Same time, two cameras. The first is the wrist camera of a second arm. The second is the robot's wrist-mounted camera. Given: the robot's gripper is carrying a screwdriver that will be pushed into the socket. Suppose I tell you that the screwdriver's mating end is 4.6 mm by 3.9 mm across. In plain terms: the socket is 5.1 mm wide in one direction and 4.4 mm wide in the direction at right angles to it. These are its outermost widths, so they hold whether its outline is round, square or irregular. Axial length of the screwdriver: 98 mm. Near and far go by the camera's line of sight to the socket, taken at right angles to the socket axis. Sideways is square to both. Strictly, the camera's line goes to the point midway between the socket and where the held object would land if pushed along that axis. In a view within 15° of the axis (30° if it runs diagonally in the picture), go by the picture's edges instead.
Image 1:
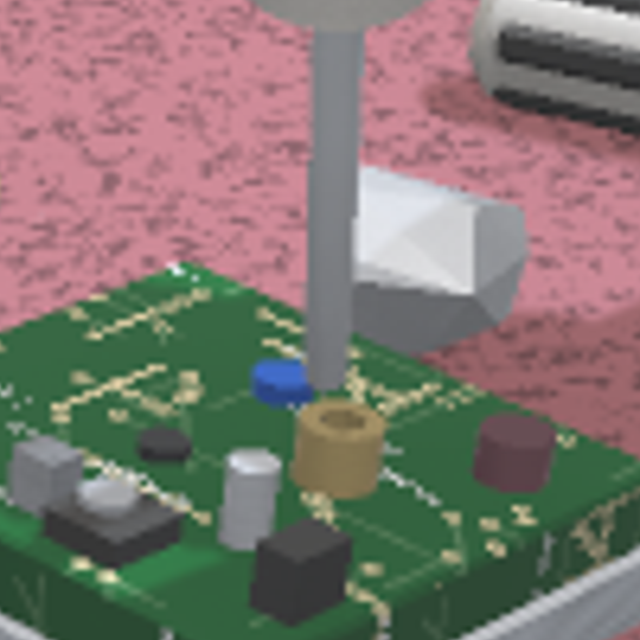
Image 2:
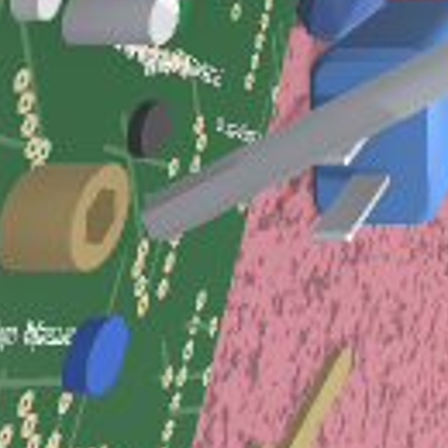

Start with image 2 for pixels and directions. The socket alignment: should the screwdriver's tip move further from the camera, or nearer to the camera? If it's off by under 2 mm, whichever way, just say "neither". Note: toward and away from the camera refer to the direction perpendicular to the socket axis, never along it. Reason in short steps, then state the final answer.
Image 2: tip at x=155, y=219, socket at x=101, y=216
Image 1: tip at x=326, y=377, socket at x=343, y=420
Let g be the gap along the axis, d the offset away from image 2's camera, and s the offset downward in image 2
s ≈ 0.3 mm
In image 2 it looks 4.5 mm out along the axis: 0.88 g + 0.48 d = 4.5
In image 1 it looks -2.3 mm across the axis (right is positive): -0.86 d + 0.51 s = -2.3
Solving: g = 3.6 mm, d = 2.9 mm
Final answer: Nearer

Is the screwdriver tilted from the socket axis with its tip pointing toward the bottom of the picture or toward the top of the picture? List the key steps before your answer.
Tip at x=155, y=219
20 mm back along its center line: x=349, y=118
If it were straight, that would be at x=370, y=219
The difference has a component of 101.3 px toward the top of the picture
At about 12.03 px/mm, that's 101.3 / 12.03 = 8.4 mm
Its rear end leans asin(8.4 / 20) = 25° that way, so its tip points toward the bottom of the picture
Final answer: Down

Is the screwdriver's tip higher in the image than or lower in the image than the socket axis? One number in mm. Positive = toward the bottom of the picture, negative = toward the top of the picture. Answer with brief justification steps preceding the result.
Tip at x=155, y=219, socket at x=101, y=216
Gap along the axis ≈ 3.6 mm
Pushed straight in, it lands at x=116, y=219
Its miss has a component of 4.1 px toward the bottom of the picture
Scale that way ≈ 12.65 px/mm
Offset = 4.1 / 12.65 = 0.3 mm
Final answer: 0.3

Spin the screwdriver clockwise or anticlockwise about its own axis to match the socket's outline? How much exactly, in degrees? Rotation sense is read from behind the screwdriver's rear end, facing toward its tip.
Can't tell exactly from this view: somewhere between 18° clockwise and 11° anticlockwise. I'd look again from closer, or from another side.

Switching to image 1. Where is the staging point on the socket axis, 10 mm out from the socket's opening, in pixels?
x=357, y=328

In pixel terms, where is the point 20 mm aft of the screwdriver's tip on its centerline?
x=331, y=244

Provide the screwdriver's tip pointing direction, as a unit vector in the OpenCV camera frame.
[0.13, 0.49, 0.86]

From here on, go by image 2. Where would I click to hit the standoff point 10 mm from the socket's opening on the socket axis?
x=210, y=216

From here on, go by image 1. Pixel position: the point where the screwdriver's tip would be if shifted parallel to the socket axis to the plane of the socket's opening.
x=321, y=409
